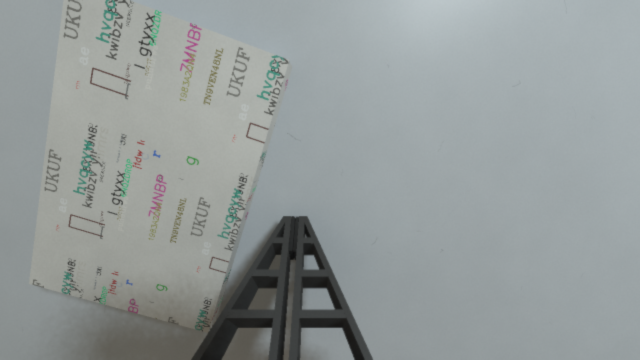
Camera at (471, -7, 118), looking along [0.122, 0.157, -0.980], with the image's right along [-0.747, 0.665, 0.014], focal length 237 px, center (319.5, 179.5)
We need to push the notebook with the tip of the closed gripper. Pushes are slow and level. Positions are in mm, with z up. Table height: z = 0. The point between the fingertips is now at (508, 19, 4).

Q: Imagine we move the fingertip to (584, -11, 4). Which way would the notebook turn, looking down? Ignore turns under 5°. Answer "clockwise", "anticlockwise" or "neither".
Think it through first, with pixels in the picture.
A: The push goes from (295, 221) to (150, 271).
In the picture, it goes mostly left.
The center of mass is at (156, 179).
The push's line passes below the center of mass.
Pushing left, below the center of mass, turns it clockwise.
Answer: clockwise
